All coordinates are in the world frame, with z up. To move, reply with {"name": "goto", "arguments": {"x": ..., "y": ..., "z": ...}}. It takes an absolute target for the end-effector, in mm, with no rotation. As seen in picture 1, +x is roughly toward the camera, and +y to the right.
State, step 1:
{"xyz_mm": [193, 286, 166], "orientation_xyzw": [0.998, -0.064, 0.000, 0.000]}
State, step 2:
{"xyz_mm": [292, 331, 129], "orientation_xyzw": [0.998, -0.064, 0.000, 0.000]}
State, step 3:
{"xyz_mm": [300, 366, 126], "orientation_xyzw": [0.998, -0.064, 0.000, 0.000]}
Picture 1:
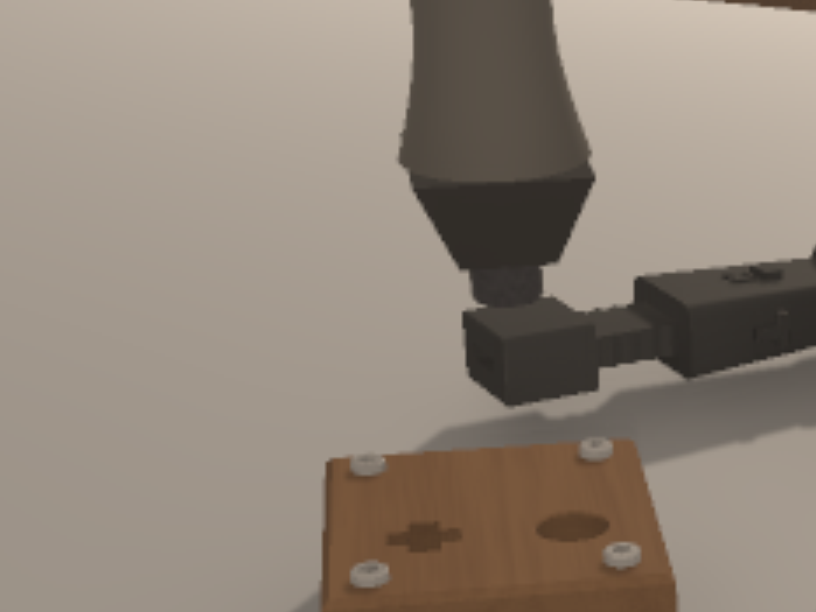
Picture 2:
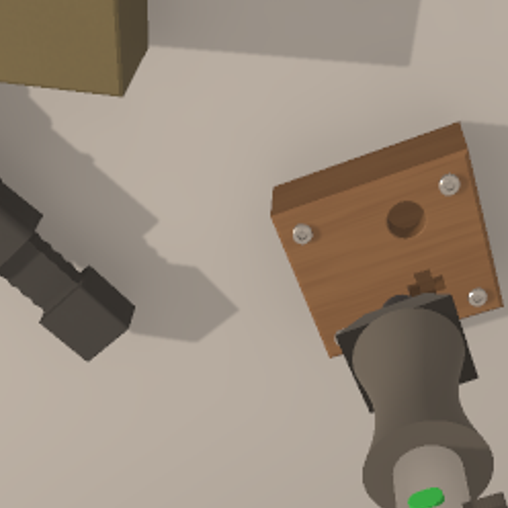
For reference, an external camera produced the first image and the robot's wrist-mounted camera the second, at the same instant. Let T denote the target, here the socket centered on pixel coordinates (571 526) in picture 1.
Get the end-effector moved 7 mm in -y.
{"name": "goto", "arguments": {"x": 300, "y": 359, "z": 126}}

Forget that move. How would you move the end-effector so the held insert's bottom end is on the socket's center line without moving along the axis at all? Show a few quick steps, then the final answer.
Now at [300, 366, 126]
Move by [4, 6, 0]
x: 300 + 4 = 304
y: 366 + 6 = 372
z: 126 + 0 = 126
So: {"name": "goto", "arguments": {"x": 304, "y": 372, "z": 126}}

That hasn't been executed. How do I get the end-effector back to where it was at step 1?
{"name": "goto", "arguments": {"x": 193, "y": 286, "z": 166}}
